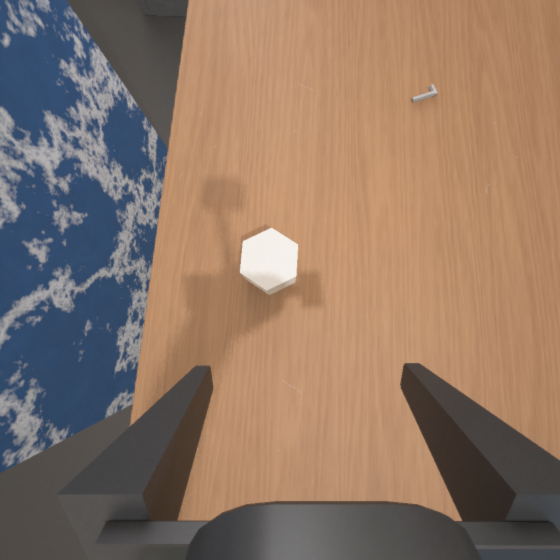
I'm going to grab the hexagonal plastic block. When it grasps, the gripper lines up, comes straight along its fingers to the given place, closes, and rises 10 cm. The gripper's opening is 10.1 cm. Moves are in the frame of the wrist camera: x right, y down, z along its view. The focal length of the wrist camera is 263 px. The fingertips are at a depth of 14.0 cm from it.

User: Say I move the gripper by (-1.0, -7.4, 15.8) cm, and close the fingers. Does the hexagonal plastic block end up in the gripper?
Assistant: Yes.

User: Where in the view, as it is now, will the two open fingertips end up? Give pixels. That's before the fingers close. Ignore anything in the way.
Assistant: (239, 260) and (328, 258)

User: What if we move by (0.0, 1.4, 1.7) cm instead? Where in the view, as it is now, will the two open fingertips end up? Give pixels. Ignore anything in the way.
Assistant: (219, 388) and (388, 387)

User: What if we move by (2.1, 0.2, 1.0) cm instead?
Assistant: (252, 373) and (430, 371)

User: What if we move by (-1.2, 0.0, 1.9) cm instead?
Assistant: (199, 364) and (366, 363)

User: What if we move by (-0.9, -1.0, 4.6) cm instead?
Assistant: (216, 338) and (358, 336)

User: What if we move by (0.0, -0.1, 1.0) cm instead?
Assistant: (216, 368) and (393, 366)

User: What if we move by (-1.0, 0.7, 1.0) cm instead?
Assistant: (199, 381) and (375, 380)

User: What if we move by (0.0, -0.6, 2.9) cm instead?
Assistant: (223, 350) and (380, 348)
